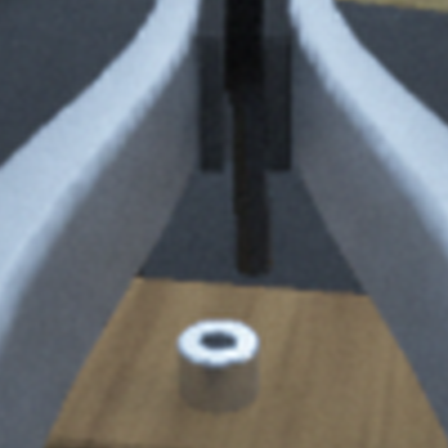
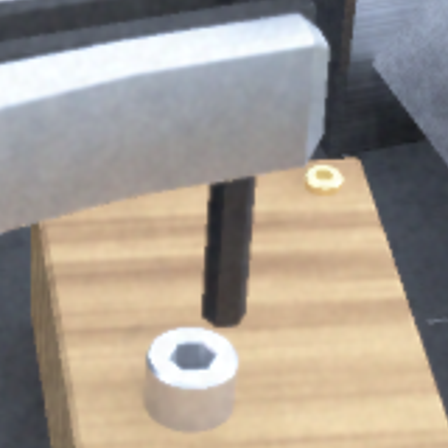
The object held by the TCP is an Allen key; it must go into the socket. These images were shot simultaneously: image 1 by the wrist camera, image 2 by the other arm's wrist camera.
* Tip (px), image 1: x=254, y=270
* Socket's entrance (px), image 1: x=218, y=340
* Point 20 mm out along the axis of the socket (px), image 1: x=217, y=177
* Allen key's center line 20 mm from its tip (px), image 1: x=248, y=104
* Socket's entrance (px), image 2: x=192, y=355
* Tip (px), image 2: x=223, y=317
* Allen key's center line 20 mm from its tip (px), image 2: x=235, y=143
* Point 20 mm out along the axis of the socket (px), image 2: x=202, y=194
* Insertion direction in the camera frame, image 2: [-0.02, 0.71, 0.70]
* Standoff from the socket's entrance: 8.0 mm
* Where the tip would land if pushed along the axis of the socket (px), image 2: x=218, y=378
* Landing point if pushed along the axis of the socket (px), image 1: x=254, y=333

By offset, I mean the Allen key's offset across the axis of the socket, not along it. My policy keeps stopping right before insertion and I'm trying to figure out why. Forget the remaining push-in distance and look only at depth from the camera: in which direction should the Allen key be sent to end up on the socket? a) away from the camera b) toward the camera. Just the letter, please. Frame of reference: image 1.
b

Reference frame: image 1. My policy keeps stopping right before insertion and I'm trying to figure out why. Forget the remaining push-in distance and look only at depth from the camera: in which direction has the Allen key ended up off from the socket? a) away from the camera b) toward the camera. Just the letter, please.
a

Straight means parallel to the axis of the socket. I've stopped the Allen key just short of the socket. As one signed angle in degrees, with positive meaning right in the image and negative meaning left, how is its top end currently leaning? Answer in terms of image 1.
-2°

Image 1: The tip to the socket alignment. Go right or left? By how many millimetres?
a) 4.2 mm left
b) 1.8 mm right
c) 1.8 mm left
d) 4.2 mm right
a
